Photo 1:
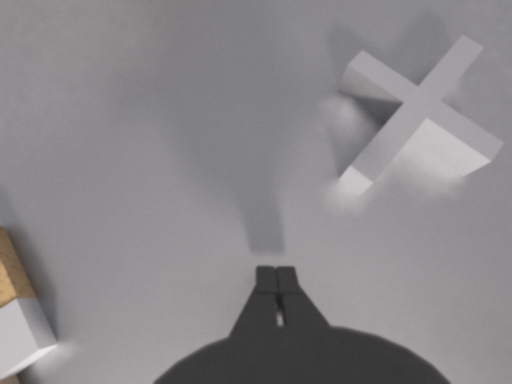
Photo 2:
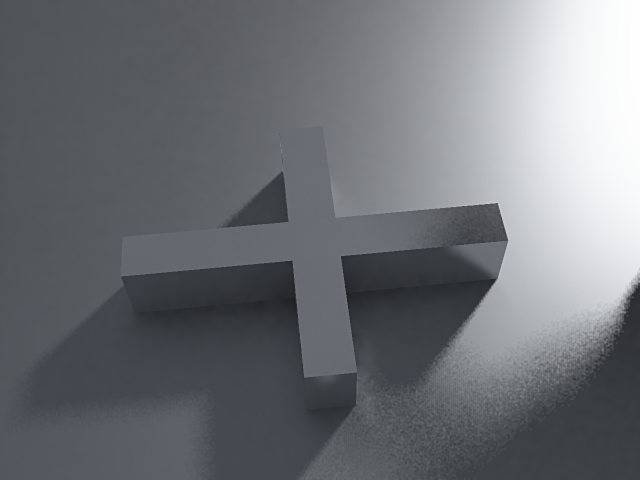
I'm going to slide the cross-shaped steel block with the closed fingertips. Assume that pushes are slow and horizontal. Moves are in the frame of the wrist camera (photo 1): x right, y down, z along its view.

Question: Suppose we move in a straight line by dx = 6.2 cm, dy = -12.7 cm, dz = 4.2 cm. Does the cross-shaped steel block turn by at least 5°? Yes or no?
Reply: Yes

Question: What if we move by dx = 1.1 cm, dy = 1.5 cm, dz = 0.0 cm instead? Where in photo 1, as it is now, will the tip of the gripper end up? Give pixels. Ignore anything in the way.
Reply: (298, 307)

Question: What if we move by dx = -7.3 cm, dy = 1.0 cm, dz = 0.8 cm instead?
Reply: (128, 290)
